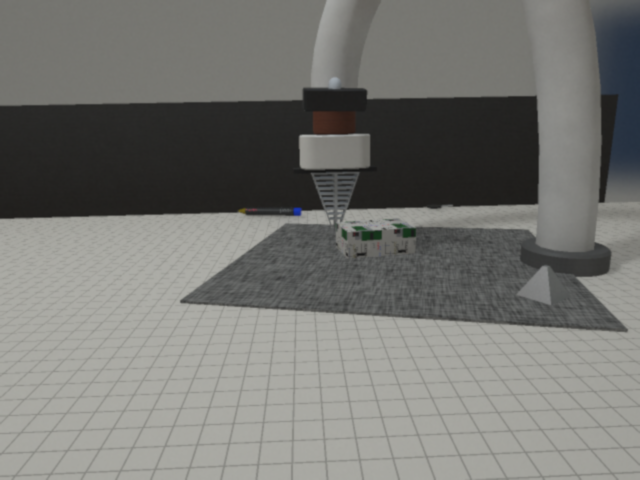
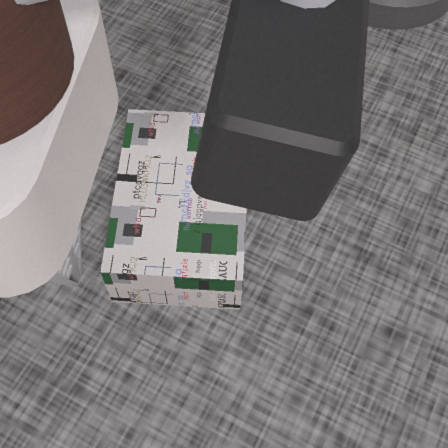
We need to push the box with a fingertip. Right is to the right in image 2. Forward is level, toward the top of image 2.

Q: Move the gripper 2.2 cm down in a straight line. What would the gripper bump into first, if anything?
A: The table
